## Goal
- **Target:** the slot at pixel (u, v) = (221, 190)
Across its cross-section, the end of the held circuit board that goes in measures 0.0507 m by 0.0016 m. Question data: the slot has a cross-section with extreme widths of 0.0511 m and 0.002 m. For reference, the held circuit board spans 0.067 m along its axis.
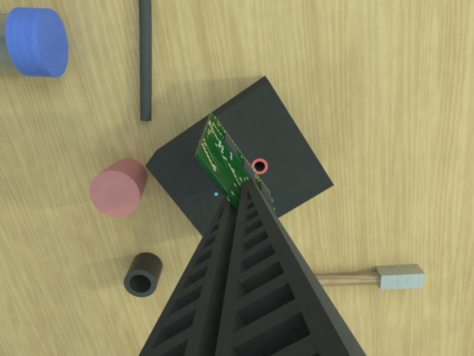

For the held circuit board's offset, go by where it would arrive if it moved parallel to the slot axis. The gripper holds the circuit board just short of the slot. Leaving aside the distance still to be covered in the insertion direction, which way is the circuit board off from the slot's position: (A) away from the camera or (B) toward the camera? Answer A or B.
B

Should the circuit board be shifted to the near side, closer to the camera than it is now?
No

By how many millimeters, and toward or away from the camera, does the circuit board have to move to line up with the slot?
25.1 mm away from the camera.

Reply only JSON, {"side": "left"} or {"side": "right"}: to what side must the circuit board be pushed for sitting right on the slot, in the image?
{"side": "left"}

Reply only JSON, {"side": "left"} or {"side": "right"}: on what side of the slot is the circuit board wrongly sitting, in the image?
{"side": "right"}
